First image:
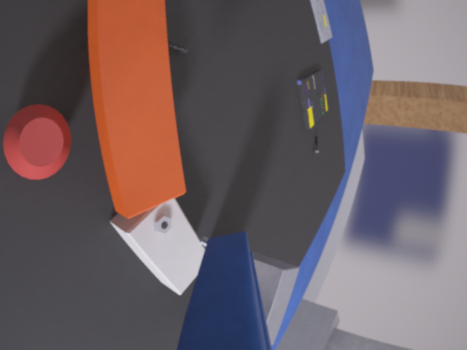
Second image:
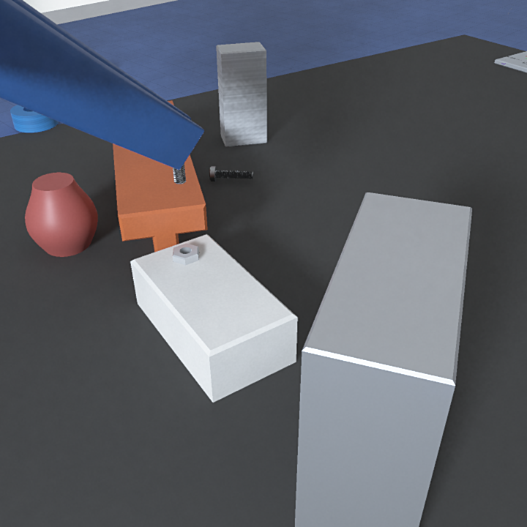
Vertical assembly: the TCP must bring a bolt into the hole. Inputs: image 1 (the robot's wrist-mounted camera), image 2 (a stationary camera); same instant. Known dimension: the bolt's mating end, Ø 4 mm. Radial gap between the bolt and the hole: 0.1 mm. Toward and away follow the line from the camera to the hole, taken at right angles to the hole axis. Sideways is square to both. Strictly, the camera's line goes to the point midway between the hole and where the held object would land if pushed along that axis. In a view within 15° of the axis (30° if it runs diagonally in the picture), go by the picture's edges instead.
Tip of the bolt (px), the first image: (203, 241)
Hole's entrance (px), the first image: (164, 225)
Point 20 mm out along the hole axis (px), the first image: (191, 237)
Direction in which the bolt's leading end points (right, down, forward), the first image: [-0.77, -0.13, 0.62]
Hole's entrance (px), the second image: (185, 250)
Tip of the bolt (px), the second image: (180, 181)
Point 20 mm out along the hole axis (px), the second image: (180, 200)
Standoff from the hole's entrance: 26.9 mm
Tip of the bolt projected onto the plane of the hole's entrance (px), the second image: (187, 250)
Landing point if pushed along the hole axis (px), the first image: (165, 224)
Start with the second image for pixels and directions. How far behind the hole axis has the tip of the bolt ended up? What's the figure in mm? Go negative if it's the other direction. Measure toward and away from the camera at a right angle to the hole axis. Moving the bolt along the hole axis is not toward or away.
+0.1
